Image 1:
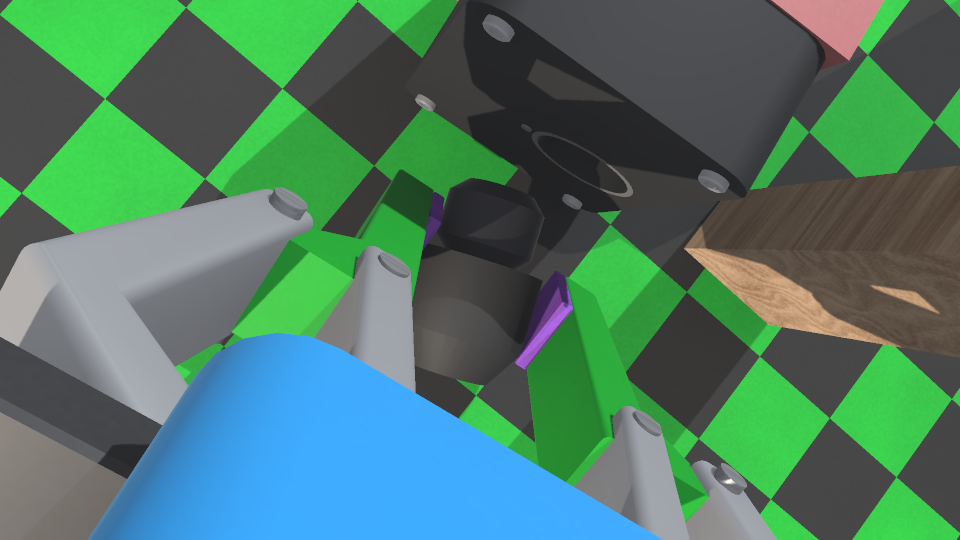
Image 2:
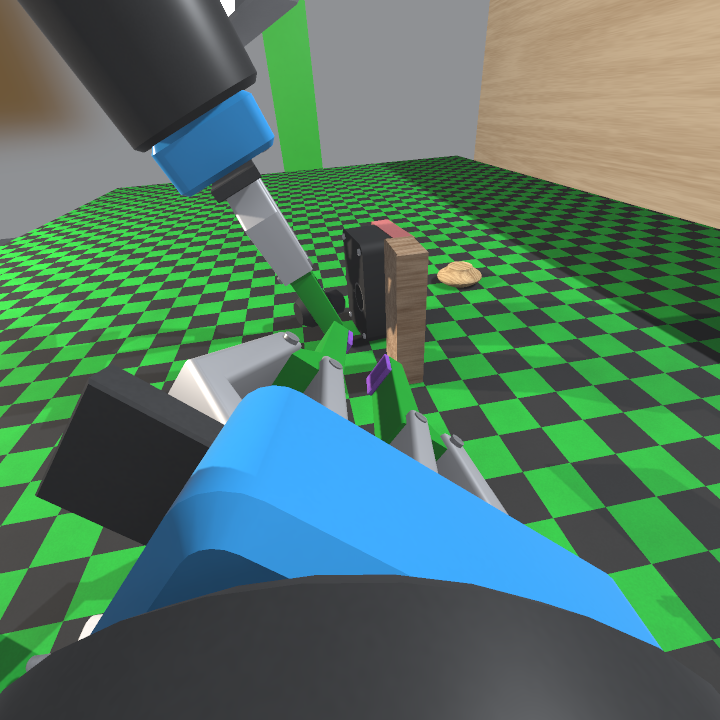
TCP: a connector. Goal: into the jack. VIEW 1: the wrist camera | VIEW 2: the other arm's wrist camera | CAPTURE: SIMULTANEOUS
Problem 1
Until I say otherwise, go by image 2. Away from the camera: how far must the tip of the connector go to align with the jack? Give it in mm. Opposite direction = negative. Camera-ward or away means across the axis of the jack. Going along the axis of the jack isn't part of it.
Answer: -10.5

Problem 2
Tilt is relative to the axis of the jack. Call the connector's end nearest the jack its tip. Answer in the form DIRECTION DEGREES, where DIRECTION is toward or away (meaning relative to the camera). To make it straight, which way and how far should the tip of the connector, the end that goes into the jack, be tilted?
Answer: toward 13

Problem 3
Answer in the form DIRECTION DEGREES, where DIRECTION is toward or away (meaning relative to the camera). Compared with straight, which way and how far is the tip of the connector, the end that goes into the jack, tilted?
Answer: away 13

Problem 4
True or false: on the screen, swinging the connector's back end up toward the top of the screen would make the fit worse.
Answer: False

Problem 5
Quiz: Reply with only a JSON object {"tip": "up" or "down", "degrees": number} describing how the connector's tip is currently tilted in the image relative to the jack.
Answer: {"tip": "up", "degrees": 6}
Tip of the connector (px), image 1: (501, 189)
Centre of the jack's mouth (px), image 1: (581, 164)
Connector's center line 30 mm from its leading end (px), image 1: (452, 344)
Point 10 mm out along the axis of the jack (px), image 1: (553, 210)
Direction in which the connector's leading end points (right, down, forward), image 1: [0.30, -0.95, 0.04]
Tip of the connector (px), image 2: (341, 300)
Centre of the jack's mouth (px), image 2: (359, 297)
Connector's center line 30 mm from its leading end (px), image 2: (304, 311)
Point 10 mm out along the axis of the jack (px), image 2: (345, 299)
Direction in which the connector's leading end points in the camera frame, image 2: [0.85, -0.34, 0.40]
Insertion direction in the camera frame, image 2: [0.95, -0.22, 0.21]
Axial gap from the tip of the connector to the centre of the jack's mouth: 11.3 mm
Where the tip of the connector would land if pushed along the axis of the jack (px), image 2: (355, 297)
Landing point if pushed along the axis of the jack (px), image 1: (532, 138)

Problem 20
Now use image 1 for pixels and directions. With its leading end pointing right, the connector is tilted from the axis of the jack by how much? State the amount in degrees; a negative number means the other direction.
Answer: -14

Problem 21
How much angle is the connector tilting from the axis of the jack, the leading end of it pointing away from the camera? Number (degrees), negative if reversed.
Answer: -3

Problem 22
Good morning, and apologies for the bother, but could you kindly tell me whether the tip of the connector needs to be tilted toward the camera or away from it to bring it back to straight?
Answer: Away
